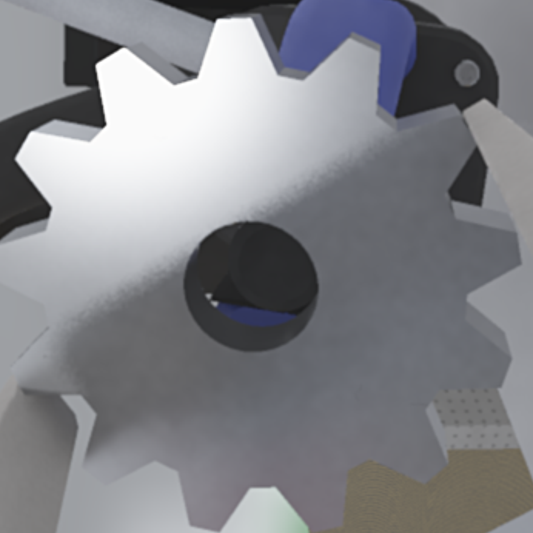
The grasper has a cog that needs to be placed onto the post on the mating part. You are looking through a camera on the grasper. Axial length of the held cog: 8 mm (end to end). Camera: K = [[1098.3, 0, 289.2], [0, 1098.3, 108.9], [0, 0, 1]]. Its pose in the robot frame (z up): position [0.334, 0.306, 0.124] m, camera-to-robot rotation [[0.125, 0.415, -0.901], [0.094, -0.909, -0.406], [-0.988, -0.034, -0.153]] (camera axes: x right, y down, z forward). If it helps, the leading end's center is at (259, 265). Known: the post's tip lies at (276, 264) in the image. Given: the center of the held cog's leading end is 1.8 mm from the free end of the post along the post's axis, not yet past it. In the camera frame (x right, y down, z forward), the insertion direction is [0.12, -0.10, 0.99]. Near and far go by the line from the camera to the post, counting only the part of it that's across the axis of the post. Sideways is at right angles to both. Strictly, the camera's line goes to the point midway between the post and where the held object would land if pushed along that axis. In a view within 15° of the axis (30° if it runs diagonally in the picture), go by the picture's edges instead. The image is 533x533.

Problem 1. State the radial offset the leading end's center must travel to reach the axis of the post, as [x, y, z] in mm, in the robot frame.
[0.5, -0.1, -1.6]

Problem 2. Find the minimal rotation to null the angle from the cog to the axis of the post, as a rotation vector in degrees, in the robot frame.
[0, -2, 3]

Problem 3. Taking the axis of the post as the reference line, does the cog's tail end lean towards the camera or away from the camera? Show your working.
Leading end at (259, 265)
10 mm back along its center line: (247, 294)
If it were straight, that would be at (244, 289)
The difference has a component of 2.8 px away from the camera
At about 9.92 px/mm, that's 2.8 / 9.92 = 0.3 mm
Its tail end leans asin(0.3 / 10) = 2° that way, so its leading end points towards the camera
Final answer: away

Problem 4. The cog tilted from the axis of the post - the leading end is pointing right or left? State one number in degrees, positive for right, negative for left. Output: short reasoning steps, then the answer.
Leading end at (259, 265)
10 mm back along its center line: (247, 294)
If it were straight, that would be at (244, 289)
The difference has a component of 4.7 px right
At about 10.3 px/mm, that's 4.7 / 10.3 = 0.5 mm
Its tail end leans asin(0.5 / 10) = 3° that way, so its leading end points left
Final answer: -3

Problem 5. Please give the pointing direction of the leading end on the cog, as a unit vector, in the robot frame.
[-0.94, -0.26, -0.24]
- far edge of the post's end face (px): (258, 296)
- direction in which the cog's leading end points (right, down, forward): [0.09, -0.15, 0.98]
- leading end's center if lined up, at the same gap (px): (274, 268)
